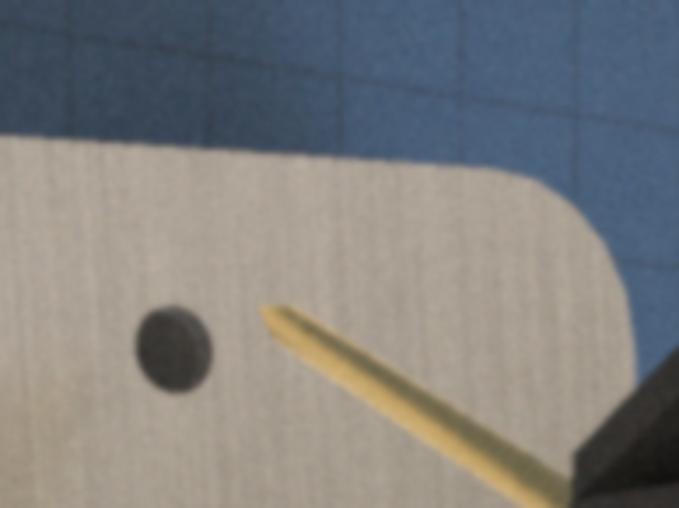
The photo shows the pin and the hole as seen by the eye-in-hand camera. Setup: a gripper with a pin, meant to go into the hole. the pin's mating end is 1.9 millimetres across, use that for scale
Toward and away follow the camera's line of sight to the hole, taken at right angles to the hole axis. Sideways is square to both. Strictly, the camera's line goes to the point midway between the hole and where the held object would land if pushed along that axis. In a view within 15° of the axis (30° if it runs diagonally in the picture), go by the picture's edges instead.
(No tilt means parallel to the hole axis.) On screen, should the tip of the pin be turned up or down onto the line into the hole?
down
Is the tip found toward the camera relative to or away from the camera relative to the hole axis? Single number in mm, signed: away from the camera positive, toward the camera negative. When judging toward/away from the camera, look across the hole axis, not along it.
-1
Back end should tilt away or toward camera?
away
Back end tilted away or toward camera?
toward
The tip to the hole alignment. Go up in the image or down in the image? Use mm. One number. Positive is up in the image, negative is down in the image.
-1
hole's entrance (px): (174, 349)
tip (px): (262, 308)
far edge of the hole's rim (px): (210, 337)
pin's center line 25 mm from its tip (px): (528, 481)
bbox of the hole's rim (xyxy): [134, 304, 213, 394]
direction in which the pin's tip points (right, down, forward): [-0.43, -0.46, 0.78]
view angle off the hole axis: 29 degrees
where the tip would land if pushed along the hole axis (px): (158, 342)
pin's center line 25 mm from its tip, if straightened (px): (587, 201)
